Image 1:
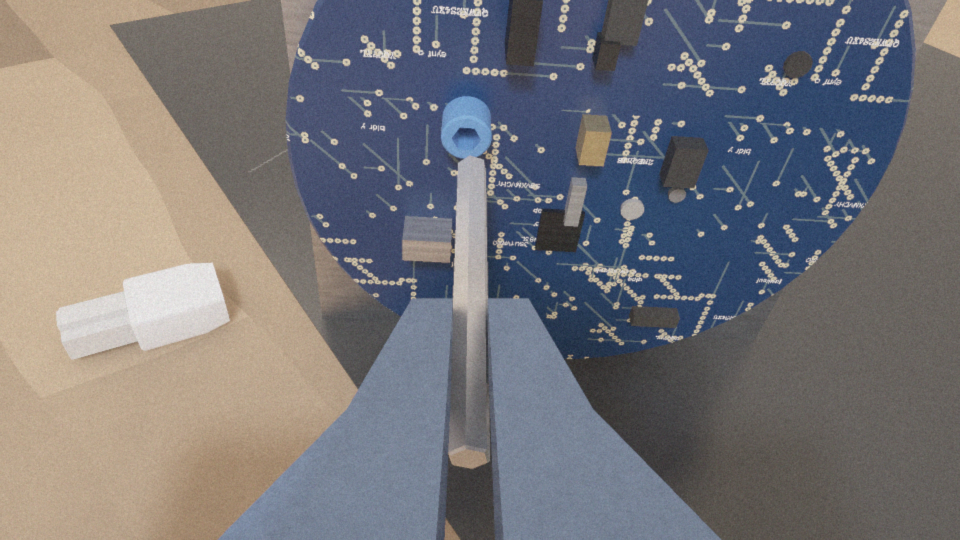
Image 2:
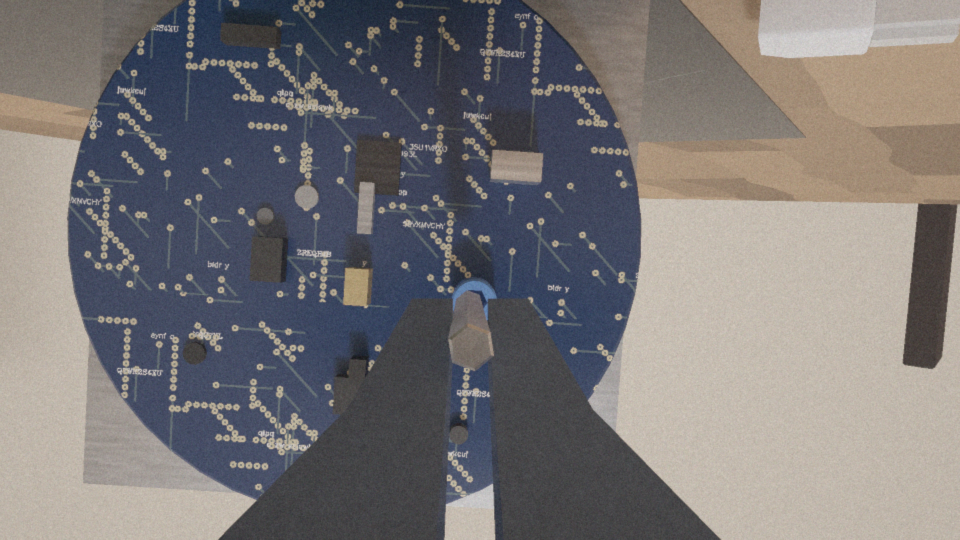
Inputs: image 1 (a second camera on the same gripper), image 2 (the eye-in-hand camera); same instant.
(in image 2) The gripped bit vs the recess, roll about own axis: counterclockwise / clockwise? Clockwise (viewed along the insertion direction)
Clockwise
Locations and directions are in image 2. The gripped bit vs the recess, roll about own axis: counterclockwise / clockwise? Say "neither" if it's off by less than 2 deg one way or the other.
Clockwise
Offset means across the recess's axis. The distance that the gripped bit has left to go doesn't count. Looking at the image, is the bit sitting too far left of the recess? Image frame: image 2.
Yes
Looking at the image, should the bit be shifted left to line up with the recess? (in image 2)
No
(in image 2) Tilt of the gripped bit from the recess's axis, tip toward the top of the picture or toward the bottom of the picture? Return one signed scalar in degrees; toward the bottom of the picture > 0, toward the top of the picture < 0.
+1
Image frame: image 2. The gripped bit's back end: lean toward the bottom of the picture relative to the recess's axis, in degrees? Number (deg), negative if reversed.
-1
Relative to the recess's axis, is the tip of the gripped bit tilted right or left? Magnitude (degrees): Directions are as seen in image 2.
0 deg
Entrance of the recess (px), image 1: [466, 139]
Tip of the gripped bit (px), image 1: [472, 166]
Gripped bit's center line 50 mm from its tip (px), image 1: [469, 426]
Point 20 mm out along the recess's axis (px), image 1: [465, 210]
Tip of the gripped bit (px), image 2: [468, 303]
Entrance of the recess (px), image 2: [474, 301]
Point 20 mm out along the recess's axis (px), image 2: [475, 313]
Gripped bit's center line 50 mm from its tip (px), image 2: [470, 341]
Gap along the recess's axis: 8 mm
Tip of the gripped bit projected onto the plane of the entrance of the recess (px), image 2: [468, 299]
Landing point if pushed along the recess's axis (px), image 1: [472, 141]
